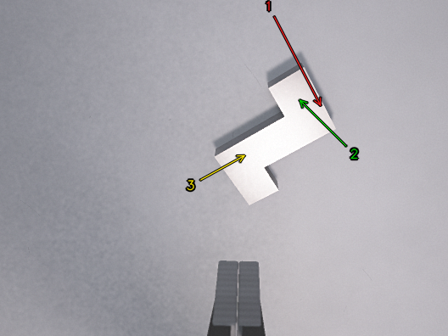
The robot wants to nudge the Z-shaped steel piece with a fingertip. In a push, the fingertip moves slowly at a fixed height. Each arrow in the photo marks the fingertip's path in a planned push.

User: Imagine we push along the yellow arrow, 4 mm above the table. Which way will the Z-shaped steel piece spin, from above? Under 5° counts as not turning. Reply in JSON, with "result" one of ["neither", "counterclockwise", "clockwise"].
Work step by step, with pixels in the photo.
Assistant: The push goes from [200, 179] to [244, 155].
In the photo, it goes mostly right.
The center of mass is at [273, 139].
The push's line passes through the center of mass.
Pushing right, through the center of mass, slides it with almost no turn.
Answer: {"result": "neither"}
